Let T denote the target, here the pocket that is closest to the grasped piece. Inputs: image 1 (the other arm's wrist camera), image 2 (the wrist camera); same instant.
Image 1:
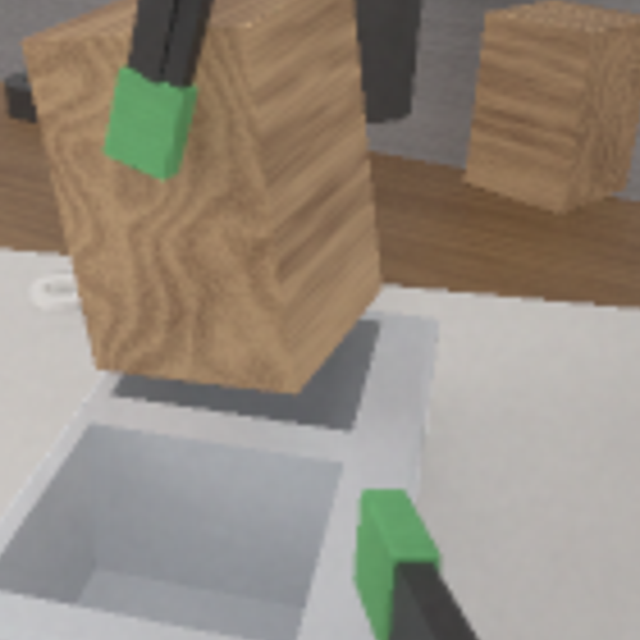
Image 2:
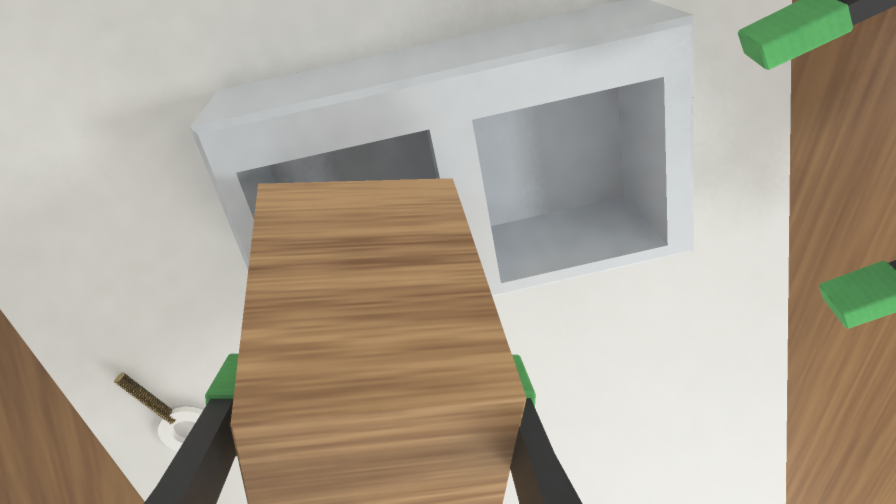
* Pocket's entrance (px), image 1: (254,356)
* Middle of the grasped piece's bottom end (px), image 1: (243,330)
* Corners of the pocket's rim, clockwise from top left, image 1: (176,295), (381,321), (352,432), (108,395)
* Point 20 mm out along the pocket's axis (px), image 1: (257,277)
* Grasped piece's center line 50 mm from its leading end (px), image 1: (208,118)
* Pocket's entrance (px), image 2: (358,236)
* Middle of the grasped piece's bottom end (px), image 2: (359,255)
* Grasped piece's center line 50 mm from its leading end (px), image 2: (373,396)
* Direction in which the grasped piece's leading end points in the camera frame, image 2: [-0.17, -0.61, 0.77]
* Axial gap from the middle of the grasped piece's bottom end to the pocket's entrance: 6 mm
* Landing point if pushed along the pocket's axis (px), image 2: (359,245)
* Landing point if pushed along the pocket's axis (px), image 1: (242,353)
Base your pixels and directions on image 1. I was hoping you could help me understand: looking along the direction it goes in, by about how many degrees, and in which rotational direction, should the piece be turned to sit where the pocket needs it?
14° counterclockwise
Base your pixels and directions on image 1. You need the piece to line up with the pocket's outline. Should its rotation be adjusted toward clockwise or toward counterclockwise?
It should be adjusted toward counterclockwise.
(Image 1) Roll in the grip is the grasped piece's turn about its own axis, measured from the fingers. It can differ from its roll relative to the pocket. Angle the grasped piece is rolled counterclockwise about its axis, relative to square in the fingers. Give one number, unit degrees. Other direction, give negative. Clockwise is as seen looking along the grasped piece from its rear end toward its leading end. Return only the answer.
-1
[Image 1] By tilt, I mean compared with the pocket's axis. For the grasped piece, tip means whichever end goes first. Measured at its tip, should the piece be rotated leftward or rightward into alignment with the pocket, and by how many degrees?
Leftward, 10°
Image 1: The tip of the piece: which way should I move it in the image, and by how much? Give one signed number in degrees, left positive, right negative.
10°
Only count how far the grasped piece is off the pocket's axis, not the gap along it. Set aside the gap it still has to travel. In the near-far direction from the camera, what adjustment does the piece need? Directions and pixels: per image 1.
Move it nearer the camera.
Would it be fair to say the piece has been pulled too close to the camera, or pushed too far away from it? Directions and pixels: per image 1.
pushed
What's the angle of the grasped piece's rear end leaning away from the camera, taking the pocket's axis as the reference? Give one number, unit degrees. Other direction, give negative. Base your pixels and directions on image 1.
1
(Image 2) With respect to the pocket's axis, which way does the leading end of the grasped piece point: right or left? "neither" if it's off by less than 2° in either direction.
Left
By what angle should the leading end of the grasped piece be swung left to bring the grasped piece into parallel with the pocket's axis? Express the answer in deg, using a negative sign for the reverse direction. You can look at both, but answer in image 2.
-4
